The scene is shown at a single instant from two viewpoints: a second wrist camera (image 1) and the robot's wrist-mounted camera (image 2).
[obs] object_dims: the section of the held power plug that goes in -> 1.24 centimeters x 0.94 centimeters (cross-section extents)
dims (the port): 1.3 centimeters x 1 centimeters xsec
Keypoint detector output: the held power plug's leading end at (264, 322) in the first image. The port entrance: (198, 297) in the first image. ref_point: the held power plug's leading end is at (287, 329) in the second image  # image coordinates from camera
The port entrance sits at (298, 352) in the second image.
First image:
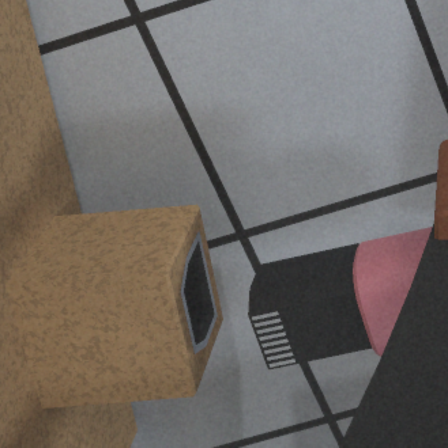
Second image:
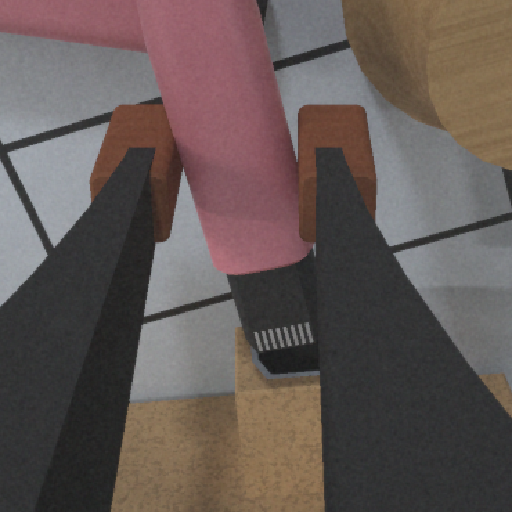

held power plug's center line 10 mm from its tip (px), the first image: (335, 307)
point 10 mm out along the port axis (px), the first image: (267, 292)
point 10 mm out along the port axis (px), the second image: (294, 301)
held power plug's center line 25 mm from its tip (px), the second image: (247, 185)
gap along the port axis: 11.6 mm
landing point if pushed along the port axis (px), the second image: (292, 390)
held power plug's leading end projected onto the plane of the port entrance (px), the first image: (179, 328)
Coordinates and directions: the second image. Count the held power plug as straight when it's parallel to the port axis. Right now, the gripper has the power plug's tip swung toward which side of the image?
Right
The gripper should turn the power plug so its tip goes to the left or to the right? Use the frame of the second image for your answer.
So the tip goes to the left.
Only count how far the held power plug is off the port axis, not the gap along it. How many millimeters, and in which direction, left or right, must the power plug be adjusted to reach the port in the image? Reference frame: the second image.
1.5 mm, right
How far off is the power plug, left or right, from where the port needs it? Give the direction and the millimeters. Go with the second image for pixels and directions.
1.5 mm left
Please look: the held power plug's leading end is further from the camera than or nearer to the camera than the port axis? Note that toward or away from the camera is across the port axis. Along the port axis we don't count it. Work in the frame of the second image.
nearer
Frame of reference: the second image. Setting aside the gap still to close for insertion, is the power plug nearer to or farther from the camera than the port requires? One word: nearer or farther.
nearer
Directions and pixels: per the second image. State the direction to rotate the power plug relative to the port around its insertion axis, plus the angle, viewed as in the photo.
counterclockwise, 2°
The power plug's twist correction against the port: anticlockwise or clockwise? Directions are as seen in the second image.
The twist correction is anticlockwise.
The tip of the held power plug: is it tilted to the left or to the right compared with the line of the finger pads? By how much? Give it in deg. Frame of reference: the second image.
13° right
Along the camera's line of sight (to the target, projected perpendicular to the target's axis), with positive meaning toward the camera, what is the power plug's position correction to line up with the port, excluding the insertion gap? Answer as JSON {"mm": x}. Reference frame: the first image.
{"mm": -8.4}
